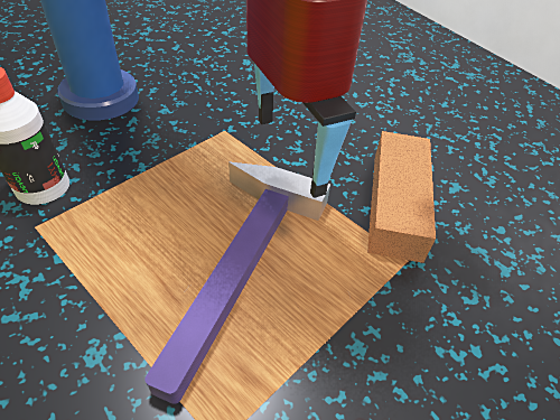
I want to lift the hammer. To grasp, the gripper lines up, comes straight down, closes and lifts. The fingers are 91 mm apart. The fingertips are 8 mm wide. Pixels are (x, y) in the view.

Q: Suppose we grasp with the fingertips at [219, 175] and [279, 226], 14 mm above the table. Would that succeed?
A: Yes
